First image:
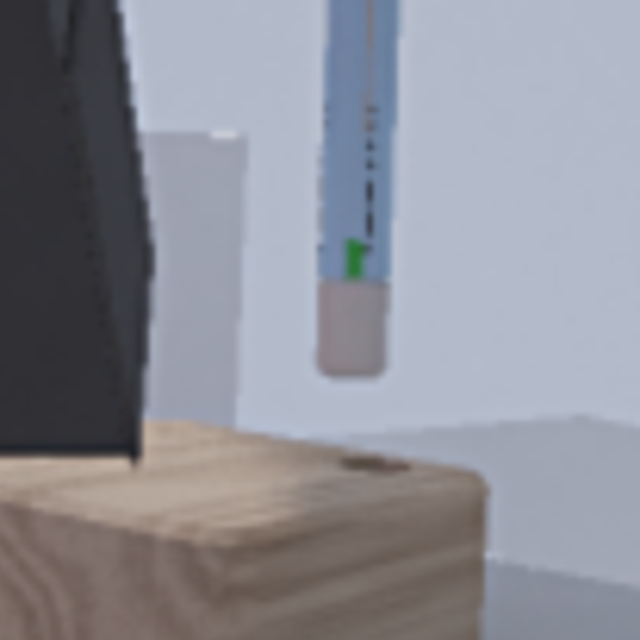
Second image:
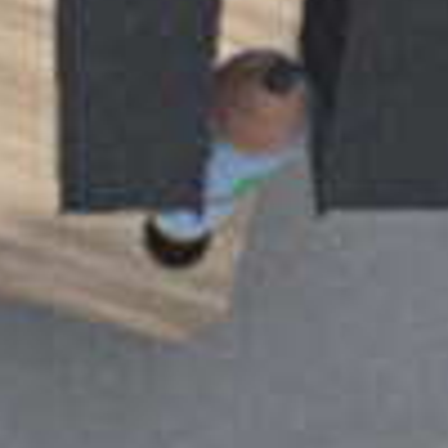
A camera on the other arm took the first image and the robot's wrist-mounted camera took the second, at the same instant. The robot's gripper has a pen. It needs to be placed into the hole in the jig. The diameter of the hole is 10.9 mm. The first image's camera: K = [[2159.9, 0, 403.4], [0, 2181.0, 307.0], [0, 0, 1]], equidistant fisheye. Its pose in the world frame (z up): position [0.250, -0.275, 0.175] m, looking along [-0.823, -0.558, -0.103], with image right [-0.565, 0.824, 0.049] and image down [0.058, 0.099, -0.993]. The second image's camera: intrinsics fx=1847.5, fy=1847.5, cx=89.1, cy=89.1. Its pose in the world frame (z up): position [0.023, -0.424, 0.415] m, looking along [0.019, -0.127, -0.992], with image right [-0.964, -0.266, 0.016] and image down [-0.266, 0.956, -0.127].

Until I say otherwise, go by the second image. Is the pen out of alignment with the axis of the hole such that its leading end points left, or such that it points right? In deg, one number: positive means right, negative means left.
0

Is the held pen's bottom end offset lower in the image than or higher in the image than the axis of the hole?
Higher

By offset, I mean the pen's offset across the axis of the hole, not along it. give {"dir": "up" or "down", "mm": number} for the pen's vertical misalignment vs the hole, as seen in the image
{"dir": "up", "mm": 3.8}

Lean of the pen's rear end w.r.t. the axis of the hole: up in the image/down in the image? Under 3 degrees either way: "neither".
neither

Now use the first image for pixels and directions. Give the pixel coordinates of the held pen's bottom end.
(351, 375)

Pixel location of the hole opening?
(372, 465)

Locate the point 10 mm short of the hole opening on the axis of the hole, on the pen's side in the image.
(375, 392)

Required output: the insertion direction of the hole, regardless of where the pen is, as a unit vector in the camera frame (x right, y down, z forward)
[-0.05, 0.99, 0.10]

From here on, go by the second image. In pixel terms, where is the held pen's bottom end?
(184, 206)

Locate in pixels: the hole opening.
(177, 235)

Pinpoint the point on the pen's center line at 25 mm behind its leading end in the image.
(194, 192)

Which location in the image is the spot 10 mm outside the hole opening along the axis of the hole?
(181, 232)

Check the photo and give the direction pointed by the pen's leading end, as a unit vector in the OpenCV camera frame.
[-0.01, 0.14, 0.99]

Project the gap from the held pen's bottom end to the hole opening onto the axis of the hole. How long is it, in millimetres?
12.0 mm

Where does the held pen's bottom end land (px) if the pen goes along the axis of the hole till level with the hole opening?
(179, 211)

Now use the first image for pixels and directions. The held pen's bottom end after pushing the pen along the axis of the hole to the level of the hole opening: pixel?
(347, 462)
